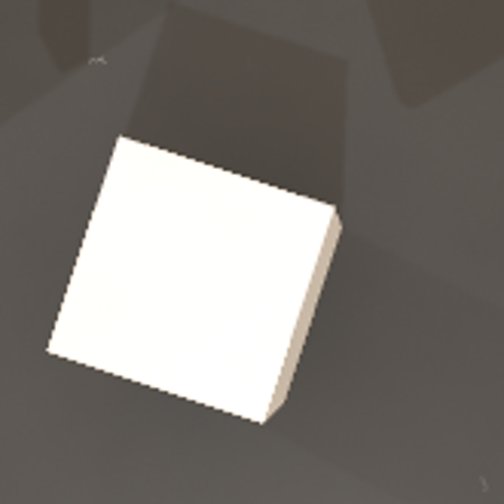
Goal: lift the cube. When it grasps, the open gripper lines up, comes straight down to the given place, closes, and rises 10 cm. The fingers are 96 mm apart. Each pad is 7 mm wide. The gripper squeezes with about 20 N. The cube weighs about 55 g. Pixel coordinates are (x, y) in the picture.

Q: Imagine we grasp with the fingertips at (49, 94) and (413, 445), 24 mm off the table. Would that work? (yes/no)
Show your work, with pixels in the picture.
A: Way in: clear.
The fingers overlap it by 15 mm from their tips.
Width at the pads: 45 mm
Once gripped, the pads press on it about 20° from head-on.
Weight: about 55 g
Center of mass: (210, 282), 5 mm horizontally from the middle of where it's gripped
The pads can hold that.
Answer: yes
